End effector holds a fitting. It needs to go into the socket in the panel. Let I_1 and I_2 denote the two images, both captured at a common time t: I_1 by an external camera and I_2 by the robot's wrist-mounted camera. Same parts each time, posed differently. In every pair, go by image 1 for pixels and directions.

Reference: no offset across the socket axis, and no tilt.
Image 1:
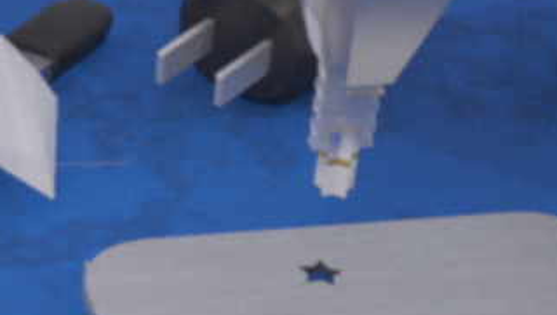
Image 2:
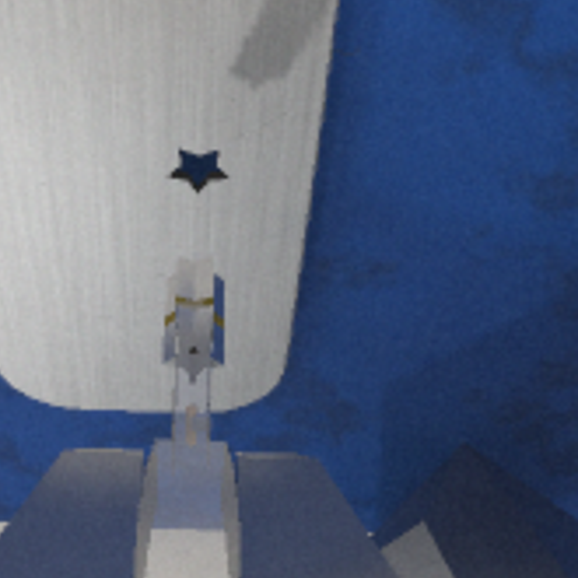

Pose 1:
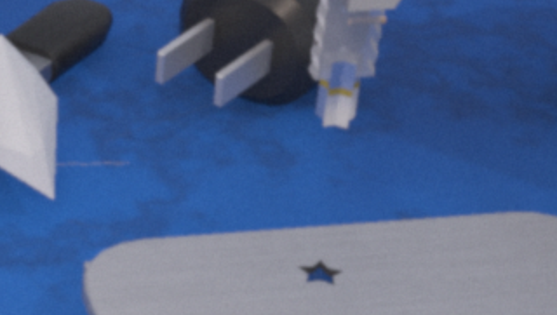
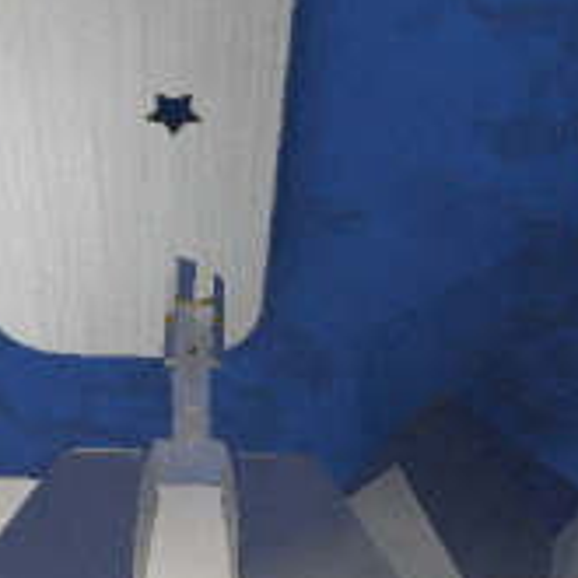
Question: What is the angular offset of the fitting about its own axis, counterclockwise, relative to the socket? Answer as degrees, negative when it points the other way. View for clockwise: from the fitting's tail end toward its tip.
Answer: 1

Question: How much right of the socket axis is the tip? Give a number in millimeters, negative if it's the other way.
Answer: -1.4

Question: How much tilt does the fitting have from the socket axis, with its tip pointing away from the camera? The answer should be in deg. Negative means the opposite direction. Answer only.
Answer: 0

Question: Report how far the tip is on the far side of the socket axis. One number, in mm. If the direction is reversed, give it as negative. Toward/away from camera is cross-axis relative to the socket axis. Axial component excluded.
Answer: 3.0
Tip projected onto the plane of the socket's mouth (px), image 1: (313, 261)

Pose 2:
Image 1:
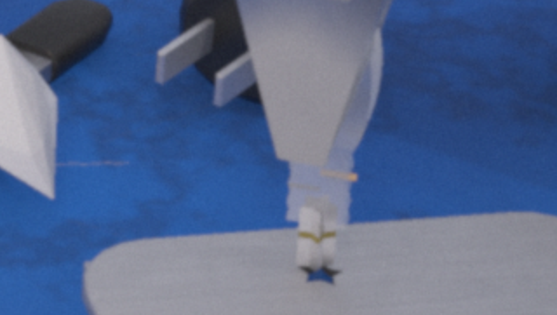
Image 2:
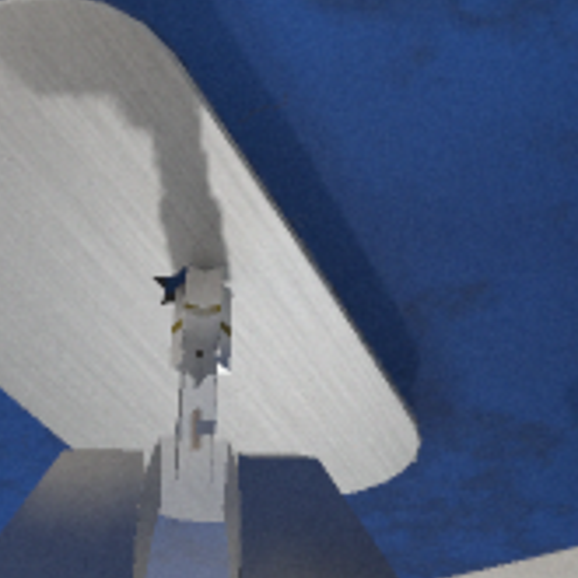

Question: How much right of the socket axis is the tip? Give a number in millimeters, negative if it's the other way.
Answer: -1.3

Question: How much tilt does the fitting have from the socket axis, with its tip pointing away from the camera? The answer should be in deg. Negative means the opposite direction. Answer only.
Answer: 1

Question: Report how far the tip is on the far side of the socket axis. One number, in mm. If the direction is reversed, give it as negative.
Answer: 2.3
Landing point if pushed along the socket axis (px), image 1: (313, 264)

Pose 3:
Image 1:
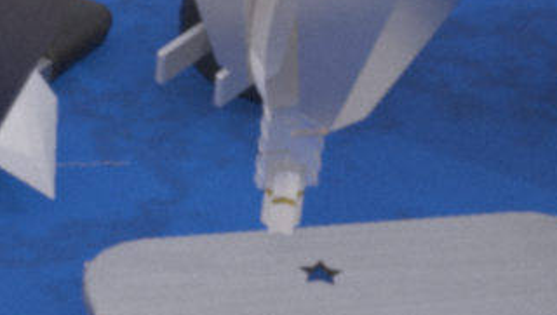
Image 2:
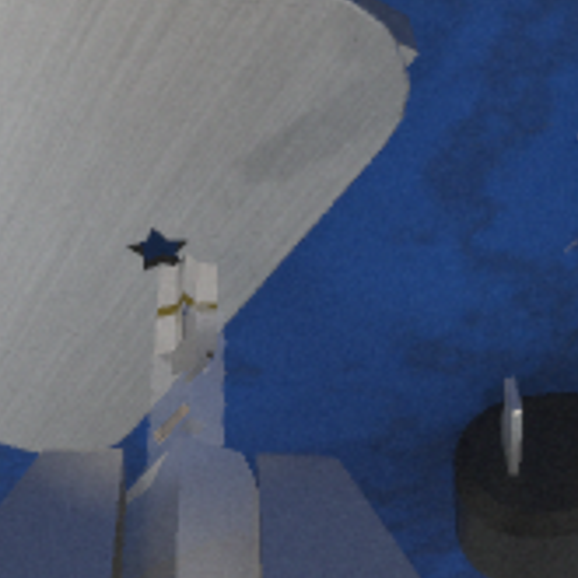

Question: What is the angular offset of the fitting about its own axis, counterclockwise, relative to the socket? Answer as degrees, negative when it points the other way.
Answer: 0

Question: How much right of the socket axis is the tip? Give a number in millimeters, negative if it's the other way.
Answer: -7.6

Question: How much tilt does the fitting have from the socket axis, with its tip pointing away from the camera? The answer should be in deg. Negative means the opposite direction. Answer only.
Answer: 0

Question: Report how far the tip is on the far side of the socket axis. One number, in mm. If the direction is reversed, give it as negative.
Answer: -2.8
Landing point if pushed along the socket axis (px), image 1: (272, 276)
